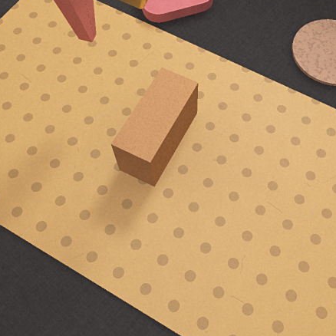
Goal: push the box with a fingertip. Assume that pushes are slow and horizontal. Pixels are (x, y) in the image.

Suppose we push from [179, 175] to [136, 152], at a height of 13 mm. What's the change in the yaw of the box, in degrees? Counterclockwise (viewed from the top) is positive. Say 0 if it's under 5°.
-39
